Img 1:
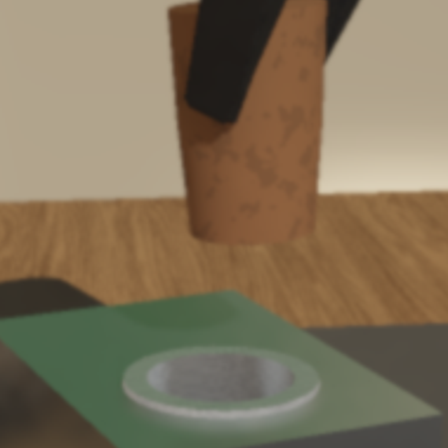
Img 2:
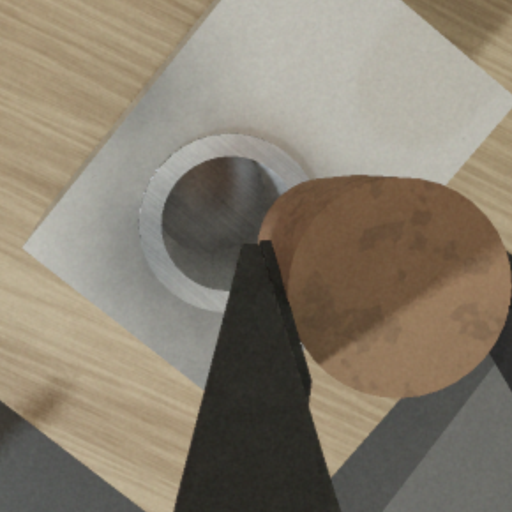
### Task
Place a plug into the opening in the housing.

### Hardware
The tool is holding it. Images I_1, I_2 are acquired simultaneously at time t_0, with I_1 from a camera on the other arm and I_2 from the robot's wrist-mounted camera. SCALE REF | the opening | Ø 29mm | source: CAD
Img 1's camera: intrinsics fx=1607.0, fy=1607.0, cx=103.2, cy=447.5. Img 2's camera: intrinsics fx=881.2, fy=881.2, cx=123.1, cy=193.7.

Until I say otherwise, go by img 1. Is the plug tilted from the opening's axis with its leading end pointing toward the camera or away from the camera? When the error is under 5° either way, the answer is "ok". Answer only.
ok

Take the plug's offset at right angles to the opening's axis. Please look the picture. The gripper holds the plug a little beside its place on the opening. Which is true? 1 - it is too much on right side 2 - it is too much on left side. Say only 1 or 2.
1

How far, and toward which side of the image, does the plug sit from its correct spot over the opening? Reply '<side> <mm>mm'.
right 5.9mm

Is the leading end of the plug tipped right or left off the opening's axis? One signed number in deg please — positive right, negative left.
2

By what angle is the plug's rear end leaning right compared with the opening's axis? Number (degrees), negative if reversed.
-2

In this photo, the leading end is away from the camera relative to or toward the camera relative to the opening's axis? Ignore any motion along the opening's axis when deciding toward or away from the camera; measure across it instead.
away
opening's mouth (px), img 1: (220, 376)
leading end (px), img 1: (252, 230)
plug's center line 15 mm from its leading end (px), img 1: (250, 154)
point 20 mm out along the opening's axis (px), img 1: (221, 278)
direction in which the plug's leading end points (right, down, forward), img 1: [0.06, 0.94, 0.35]
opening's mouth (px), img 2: (229, 224)
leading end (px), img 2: (325, 245)
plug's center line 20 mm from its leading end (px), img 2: (354, 262)
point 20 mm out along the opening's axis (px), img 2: (242, 241)
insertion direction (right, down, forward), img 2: [0.00, -0.12, 0.99]
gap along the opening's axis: 26.0 mm
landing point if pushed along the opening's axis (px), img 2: (297, 222)
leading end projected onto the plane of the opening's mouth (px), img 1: (250, 355)
